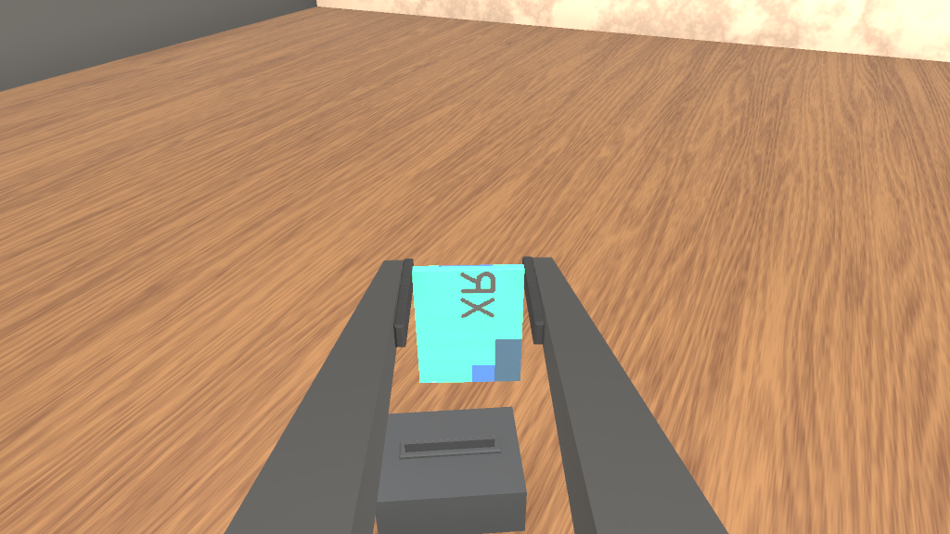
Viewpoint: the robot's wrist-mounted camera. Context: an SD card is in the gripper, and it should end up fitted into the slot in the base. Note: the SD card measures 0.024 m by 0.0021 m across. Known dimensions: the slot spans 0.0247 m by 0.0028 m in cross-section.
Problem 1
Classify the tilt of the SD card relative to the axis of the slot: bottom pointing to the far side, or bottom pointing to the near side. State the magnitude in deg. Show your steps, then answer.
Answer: Bottom at (470, 379)
30 mm back along its center line: (468, 275)
If it were straight, that would be at (468, 275)
The difference has a component of 0.0 px to the far side
At about 2.51 px/mm, that's 0.0 / 2.51 = 0.0 mm
Its top leans asin(0.0 / 30) = 0° that way
=> 0°
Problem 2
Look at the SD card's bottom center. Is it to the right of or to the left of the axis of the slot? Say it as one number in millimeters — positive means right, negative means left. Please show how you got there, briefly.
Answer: Bottom at (470, 379), slot at (450, 445)
Gap along the axis ≈ 27.9 mm
Pushed straight in, it lands at (471, 459)
Its miss has a component of 21.1 px right
Scale that way ≈ 3.74 px/mm
Offset = 21.1 / 3.74 = 5.6 mm
=> 5.6
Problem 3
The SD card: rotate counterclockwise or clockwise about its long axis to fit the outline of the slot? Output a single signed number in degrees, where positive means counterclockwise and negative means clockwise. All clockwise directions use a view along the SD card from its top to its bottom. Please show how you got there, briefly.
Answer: Across its bottom, its midline runs from (420, 380) to (519, 378)
Matched to the slot, that would run from (420, 382) to (519, 376)
So it's rolled about 3° clockwise
=> 3
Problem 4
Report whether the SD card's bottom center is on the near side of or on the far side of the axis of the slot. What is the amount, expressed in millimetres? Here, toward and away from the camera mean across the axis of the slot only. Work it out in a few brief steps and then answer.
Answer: Bottom at (470, 379), slot at (450, 445)
Gap along the axis ≈ 27.9 mm
Pushed straight in, it lands at (471, 459)
Its miss has a component of 14.2 px to the near side
Scale that way ≈ 2.91 px/mm
Offset = 14.2 / 2.91 = 4.9 mm
=> Near side, 4.9 mm
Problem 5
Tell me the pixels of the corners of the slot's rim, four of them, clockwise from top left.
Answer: (404, 444), (494, 439), (495, 446), (404, 452)
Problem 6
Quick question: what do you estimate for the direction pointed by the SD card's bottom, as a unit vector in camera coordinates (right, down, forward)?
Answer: [0.01, 0.85, 0.53]
